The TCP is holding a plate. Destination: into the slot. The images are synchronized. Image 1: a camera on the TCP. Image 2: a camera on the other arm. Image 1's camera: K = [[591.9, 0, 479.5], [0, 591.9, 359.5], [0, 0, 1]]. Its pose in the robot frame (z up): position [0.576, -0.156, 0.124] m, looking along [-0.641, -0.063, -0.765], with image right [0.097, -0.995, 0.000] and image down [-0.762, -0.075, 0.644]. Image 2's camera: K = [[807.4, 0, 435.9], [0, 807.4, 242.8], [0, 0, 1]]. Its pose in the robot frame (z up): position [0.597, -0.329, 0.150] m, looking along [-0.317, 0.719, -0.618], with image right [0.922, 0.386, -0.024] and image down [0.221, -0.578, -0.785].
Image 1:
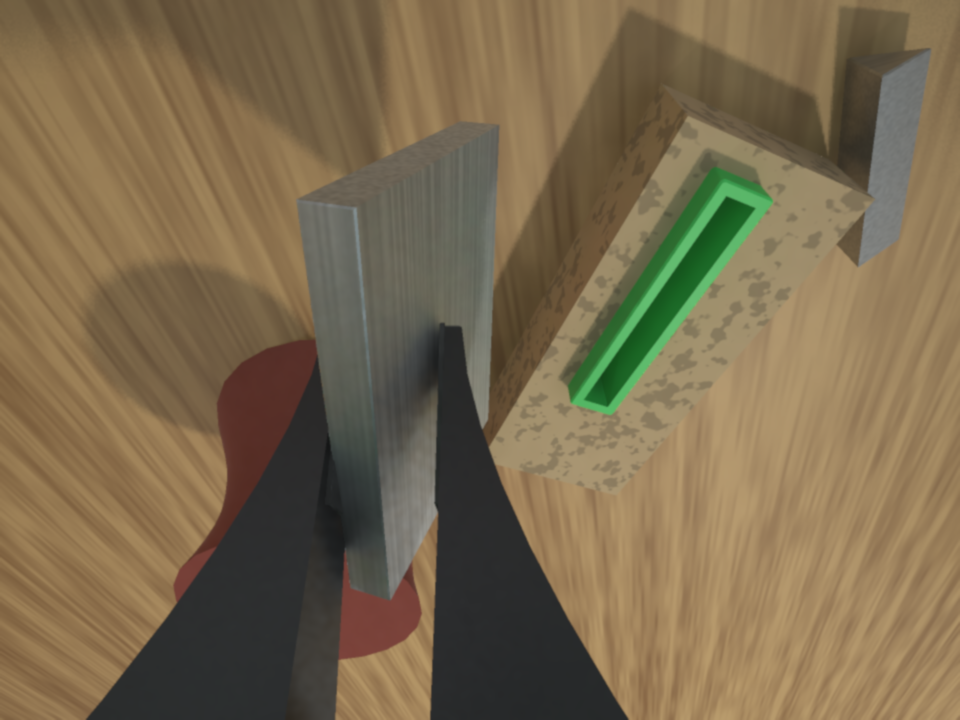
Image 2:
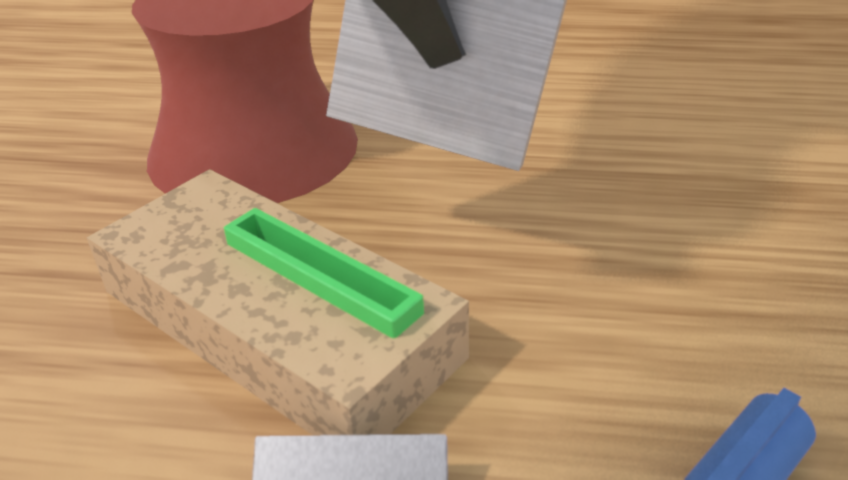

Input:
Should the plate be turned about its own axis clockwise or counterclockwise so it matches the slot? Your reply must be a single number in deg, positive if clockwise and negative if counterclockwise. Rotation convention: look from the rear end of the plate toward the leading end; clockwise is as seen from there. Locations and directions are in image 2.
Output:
+21

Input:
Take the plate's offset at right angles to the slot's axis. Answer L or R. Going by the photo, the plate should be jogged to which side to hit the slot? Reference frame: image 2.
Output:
L

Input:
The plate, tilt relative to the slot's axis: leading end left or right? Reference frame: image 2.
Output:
Left

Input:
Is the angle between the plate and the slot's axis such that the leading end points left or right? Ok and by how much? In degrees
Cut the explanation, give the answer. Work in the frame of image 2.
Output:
Left, 15 deg

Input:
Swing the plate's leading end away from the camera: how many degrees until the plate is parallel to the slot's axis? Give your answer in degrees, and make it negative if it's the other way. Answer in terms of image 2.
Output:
+14

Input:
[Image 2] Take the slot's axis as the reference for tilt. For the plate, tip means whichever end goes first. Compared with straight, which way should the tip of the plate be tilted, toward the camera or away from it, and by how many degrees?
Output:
Away from the camera, 14°

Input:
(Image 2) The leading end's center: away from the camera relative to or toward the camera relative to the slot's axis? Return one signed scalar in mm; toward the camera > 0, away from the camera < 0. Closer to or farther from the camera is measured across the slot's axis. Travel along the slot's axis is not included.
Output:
-28

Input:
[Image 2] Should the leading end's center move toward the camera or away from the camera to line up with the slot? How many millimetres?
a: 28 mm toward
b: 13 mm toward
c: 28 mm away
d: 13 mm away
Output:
a
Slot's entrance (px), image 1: x=658, y=316
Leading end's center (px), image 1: x=476, y=289
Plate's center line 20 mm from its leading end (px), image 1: x=431, y=344
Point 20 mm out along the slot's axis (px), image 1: x=684, y=381
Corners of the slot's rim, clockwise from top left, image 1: x=726, y=195, x=756, y=208, x=607, y=407, x=583, y=400
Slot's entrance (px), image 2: x=317, y=258
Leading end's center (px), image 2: x=423, y=141
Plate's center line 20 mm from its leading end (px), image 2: x=439, y=66
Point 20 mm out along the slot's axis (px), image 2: x=307, y=191
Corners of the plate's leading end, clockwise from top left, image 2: x=326, y=116, x=334, y=112, x=522, y=166, x=518, y=171
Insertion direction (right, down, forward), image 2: [0.02, 0.79, 0.62]
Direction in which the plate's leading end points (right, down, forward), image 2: [-0.21, 0.90, 0.38]
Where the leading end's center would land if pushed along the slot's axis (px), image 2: x=425, y=185
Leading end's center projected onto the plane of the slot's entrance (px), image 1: x=476, y=248
